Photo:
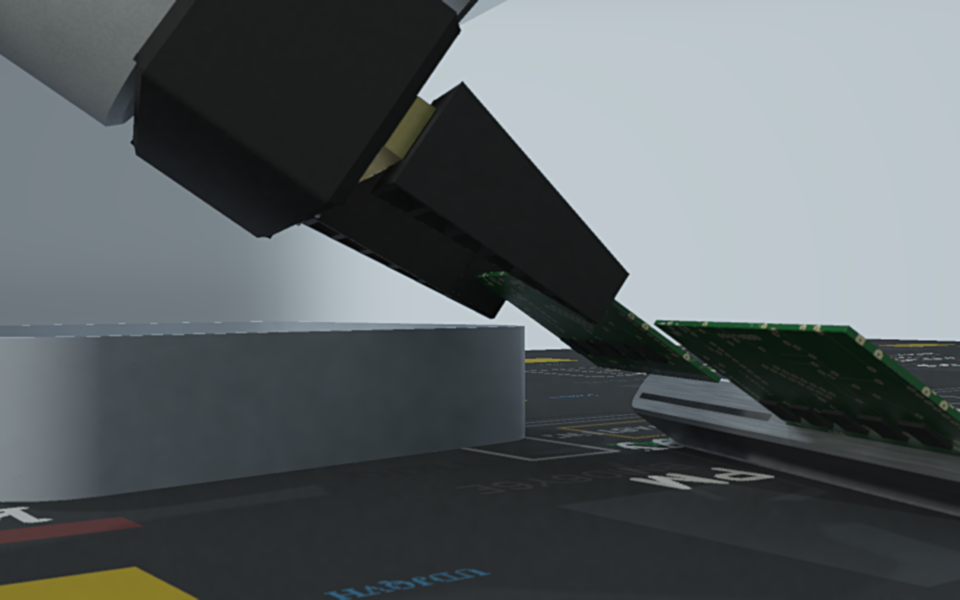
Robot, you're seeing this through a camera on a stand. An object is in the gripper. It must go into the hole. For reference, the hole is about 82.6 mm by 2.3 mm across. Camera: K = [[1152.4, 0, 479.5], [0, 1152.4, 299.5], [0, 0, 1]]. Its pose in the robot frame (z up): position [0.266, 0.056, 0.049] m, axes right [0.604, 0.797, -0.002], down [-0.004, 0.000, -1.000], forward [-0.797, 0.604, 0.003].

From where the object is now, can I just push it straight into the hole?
Yes. It's lined up and straight, so guide it straight in.

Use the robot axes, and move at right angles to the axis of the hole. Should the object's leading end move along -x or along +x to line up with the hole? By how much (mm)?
+x, 0.1 mm

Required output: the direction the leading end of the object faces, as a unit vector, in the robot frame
[0.28, 0.77, -0.57]

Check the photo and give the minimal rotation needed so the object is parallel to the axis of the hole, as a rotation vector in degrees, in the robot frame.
[0, 0, 0]
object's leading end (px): x=653, y=372
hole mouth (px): x=698, y=405
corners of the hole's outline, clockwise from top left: x=643, y=392, x=770, y=413, x=765, y=421, x=640, y=398
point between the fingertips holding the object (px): x=551, y=299
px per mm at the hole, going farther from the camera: 1.4
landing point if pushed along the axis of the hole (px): x=698, y=404
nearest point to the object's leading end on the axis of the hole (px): x=653, y=372
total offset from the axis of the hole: 0.1 mm
